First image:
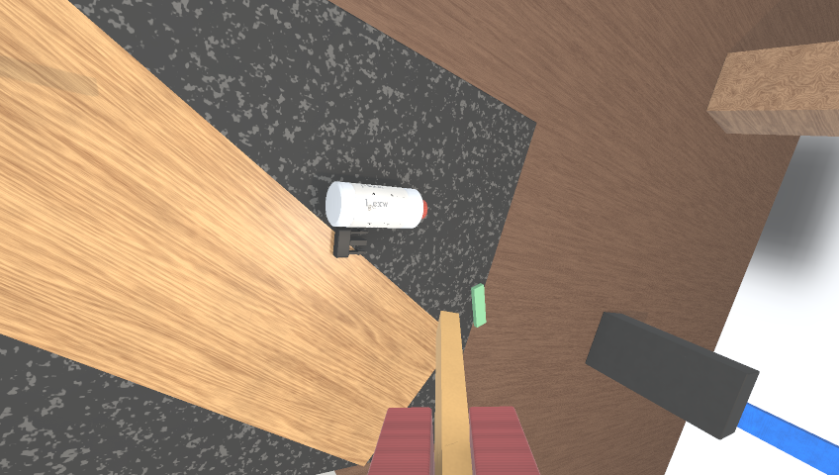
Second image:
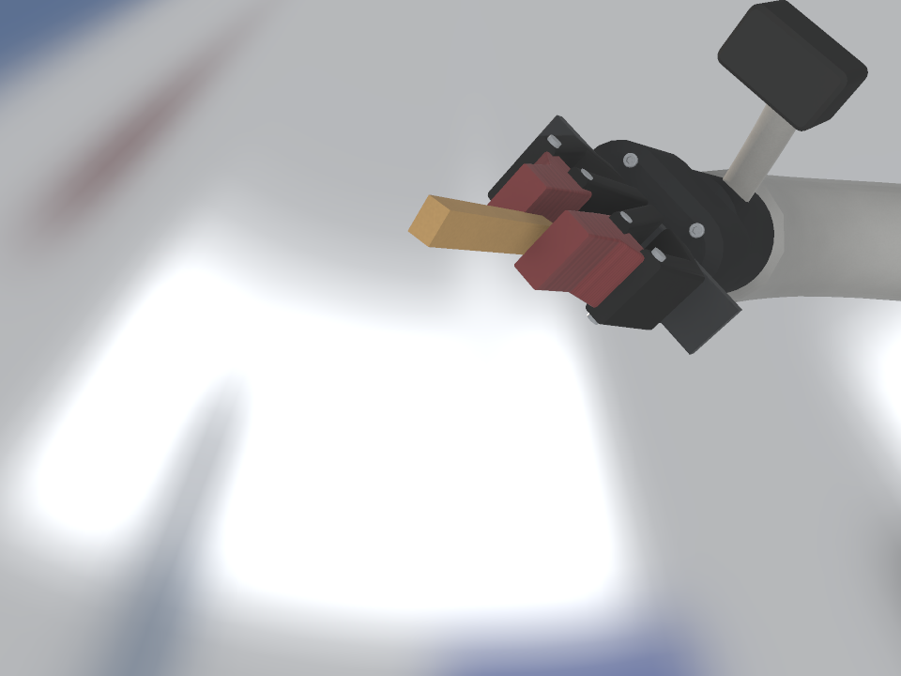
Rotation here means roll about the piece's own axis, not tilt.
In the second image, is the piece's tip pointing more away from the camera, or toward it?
Toward
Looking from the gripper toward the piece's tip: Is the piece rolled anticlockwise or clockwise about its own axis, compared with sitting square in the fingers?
Clockwise
